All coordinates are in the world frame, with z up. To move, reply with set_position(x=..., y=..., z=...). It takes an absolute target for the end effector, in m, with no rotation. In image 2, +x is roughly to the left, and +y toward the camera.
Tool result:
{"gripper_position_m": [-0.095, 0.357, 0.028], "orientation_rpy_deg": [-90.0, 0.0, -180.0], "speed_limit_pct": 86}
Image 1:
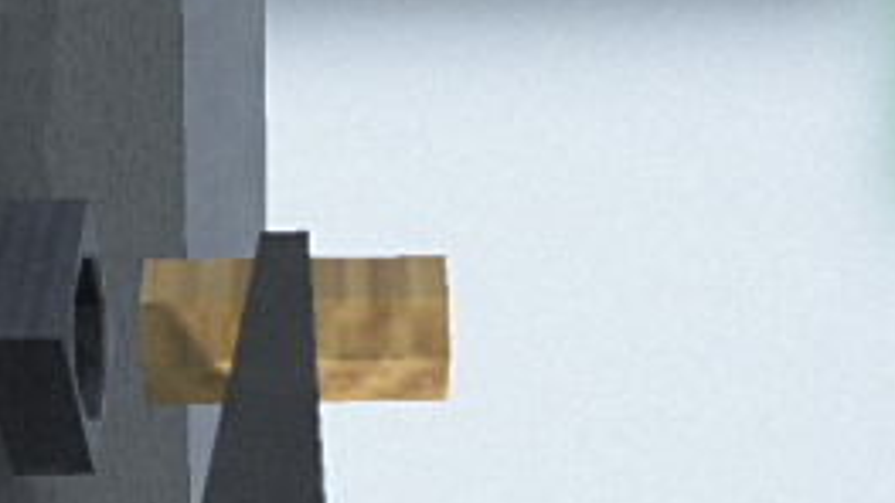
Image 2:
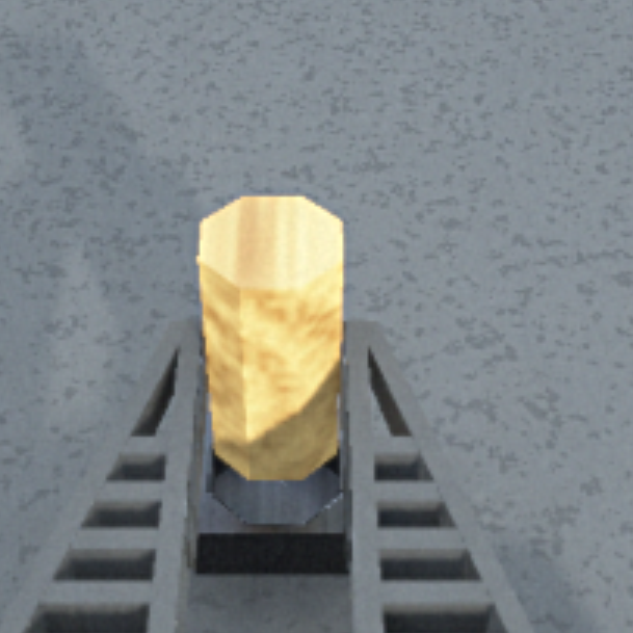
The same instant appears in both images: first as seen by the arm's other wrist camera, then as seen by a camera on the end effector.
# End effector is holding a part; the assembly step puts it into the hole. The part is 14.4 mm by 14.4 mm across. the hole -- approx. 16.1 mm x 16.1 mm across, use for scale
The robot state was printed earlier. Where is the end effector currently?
[-0.095, 0.357, 0.028]
